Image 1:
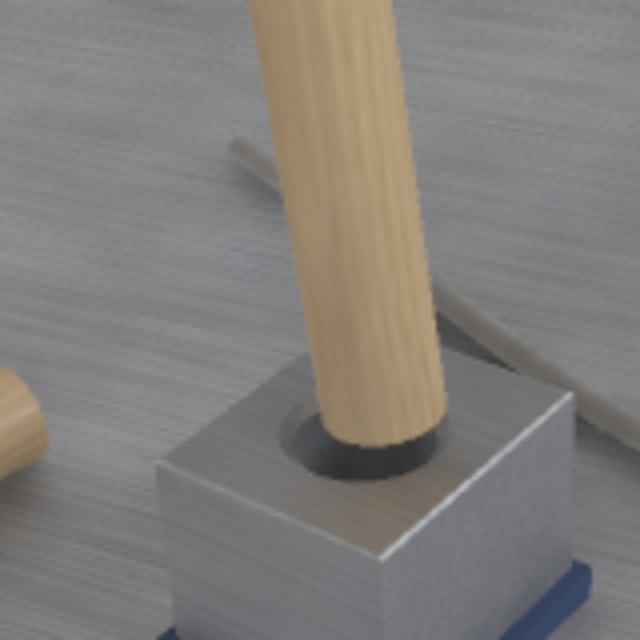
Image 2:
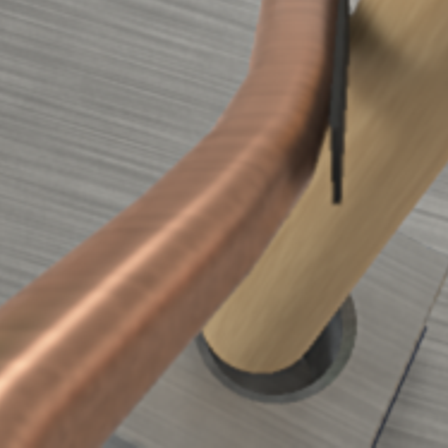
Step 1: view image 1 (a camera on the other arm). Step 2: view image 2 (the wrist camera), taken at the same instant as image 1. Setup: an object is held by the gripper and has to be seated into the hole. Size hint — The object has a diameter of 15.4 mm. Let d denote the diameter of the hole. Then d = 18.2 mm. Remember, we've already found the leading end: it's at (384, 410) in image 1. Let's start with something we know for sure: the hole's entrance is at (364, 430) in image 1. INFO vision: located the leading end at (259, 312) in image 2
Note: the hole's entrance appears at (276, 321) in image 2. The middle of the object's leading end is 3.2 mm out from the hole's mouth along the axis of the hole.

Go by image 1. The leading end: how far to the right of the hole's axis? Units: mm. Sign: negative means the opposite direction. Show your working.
Leading end at (384, 410), hole at (364, 430)
Gap along the axis ≈ 3.2 mm
Pushed straight in, it lands at (385, 431)
Its miss has a component of 20.9 px right
Scale that way ≈ 8.05 px/mm
Offset = 20.9 / 8.05 = 2.6 mm
Answer: 2.6

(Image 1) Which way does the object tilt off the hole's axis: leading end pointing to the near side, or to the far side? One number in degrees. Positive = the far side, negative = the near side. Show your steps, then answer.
If it were straight, the object would be seen about 56° from end-on
It's seen about 57° from end-on
Its top leans 57 - 56 = 1° to the far side, so its leading end points to the near side
Answer: -1

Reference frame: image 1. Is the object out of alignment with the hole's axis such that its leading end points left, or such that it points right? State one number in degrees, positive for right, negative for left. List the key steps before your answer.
Leading end at (384, 410)
50 mm back along its center line: (324, 33)
If it were straight, that would be at (366, 34)
The difference has a component of 42.3 px left
At about 9.1 px/mm, that's 42.3 / 9.1 = 4.6 mm
Its top leans asin(4.6 / 50) = 5° that way, so its leading end points right
Answer: 5

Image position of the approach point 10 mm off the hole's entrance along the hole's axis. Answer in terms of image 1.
(360, 363)

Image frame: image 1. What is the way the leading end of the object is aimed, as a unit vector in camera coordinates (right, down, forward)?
[0.17, 0.84, 0.52]

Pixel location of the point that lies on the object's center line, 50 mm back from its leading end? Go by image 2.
(368, 141)

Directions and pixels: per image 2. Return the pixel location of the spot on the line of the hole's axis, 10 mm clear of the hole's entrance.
(287, 292)

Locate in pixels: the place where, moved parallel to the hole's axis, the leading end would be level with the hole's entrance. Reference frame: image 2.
(255, 321)

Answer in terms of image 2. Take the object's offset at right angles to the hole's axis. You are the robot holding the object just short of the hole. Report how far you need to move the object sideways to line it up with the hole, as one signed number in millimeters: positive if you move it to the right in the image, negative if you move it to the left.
+2.4 mm

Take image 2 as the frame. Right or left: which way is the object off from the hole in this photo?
It's off to the left.

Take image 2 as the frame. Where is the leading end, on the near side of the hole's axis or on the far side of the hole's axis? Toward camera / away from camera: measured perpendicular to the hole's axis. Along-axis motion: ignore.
Near side
